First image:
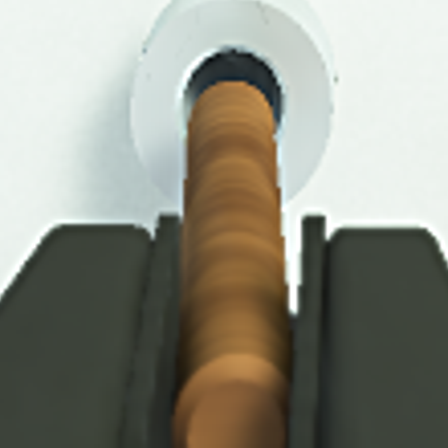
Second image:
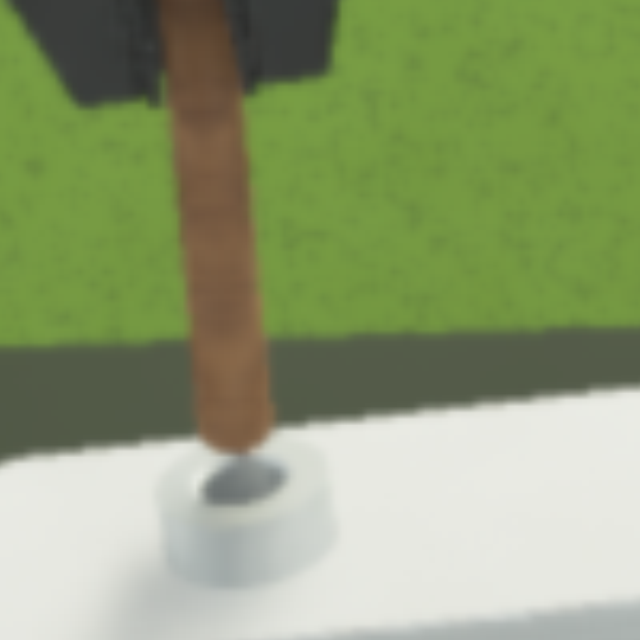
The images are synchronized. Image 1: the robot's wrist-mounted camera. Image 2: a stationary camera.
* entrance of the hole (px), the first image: (231, 108)
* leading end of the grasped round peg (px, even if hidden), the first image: (230, 126)
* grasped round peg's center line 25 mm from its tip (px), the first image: (232, 243)
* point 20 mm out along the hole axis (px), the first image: (212, 214)
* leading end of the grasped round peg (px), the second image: (236, 443)
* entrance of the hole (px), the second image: (241, 479)
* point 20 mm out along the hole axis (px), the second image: (207, 299)
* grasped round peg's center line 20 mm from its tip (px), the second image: (219, 253)
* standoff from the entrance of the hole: 4 mm
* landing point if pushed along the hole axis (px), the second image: (243, 479)
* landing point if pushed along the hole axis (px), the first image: (234, 107)
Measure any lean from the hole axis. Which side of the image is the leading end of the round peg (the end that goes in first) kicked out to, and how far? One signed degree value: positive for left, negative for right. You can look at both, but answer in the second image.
5°
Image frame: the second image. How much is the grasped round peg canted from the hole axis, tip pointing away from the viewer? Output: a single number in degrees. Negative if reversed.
-3
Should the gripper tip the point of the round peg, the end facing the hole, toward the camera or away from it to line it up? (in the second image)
Away from it
